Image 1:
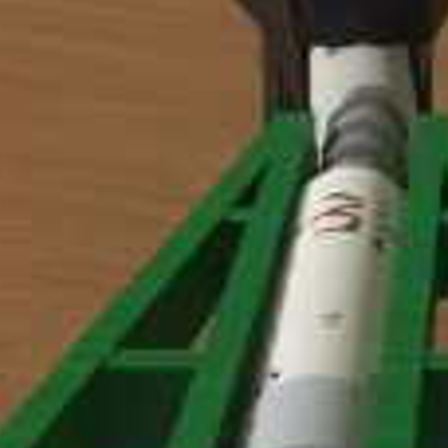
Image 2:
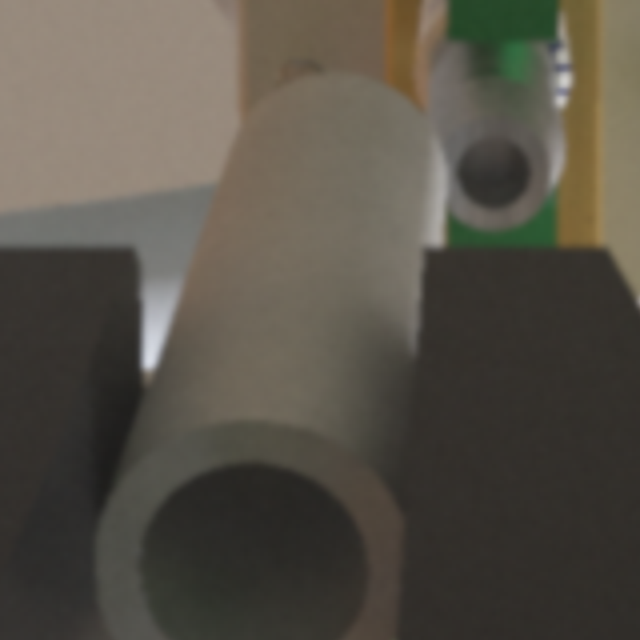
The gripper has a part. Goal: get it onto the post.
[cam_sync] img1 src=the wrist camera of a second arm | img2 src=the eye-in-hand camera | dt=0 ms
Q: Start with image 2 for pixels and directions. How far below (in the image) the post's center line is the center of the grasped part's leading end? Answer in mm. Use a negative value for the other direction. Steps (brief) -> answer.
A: Leading end at (336, 176), post at (493, 173)
Gap along the axis ≈ 0.5 mm
Pushed straight on, it lands at (337, 174)
Its miss has a component of 1.1 px down in the image
Scale that way ≈ 19.62 px/mm
Offset = 1.1 / 19.62 = 0.1 mm
Answer: 0.1
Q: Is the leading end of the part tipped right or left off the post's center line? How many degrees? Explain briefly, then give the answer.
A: Leading end at (336, 176)
30 mm back along its center line: (285, 420)
If it were straight, that would be at (293, 358)
The difference has a component of 9.1 px left
At about 25.98 px/mm, that's 9.1 / 25.98 = 0.4 mm
Its back end leans asin(0.4 / 30) = 1° that way, so its leading end points right
Answer: right, 1°
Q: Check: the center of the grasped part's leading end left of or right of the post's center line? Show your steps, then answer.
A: Leading end at (336, 176), post at (493, 173)
Gap along the axis ≈ 0.5 mm
Pushed straight on, it lands at (337, 174)
Its miss has a component of 156.3 px left
Scale that way ≈ 20.03 px/mm
Offset = 156.3 / 20.03 = 7.8 mm
Answer: left
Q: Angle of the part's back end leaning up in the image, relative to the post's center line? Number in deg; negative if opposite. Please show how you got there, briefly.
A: Leading end at (336, 176)
30 mm back along its center line: (285, 420)
If it were straight, that would be at (293, 358)
The difference has a component of 62.6 px down in the image
At about 25.18 px/mm, that's 62.6 / 25.18 = 2.5 mm
Its back end leans asin(2.5 / 30) = 5° that way, so its leading end points up in the image
Answer: -5
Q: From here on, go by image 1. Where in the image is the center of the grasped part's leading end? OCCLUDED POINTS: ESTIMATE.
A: (370, 191)
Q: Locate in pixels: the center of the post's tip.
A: (370, 114)
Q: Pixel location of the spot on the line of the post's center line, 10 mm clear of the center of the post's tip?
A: (376, 79)
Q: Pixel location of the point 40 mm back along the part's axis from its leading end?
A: (360, 63)
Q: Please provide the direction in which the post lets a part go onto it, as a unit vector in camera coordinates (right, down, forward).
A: [0.03, 0.23, -0.97]
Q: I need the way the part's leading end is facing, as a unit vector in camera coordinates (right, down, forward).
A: [0.12, 0.22, -0.97]
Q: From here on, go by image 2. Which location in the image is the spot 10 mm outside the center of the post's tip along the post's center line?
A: (494, 223)
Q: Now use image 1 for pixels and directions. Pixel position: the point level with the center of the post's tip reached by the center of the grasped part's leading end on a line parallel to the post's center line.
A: (370, 193)
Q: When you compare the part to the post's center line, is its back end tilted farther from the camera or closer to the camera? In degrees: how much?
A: farther, 1°
